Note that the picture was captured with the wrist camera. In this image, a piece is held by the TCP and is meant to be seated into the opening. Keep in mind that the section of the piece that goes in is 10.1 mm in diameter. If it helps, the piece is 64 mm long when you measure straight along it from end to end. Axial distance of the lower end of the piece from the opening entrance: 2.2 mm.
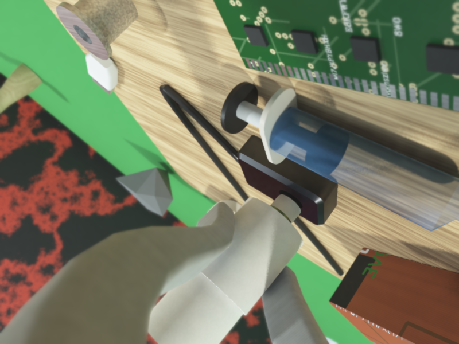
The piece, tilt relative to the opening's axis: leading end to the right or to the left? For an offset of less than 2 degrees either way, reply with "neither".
right

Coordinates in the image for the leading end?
(290, 203)

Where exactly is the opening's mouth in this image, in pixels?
(290, 199)

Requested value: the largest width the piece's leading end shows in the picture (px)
26

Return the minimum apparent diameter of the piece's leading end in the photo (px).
8

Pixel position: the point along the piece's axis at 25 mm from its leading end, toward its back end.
(246, 255)

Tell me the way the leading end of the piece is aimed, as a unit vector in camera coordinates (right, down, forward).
[0.66, -0.70, 0.28]

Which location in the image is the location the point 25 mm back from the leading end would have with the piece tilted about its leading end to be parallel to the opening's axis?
(249, 258)

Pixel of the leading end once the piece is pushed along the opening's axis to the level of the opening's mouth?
(293, 198)
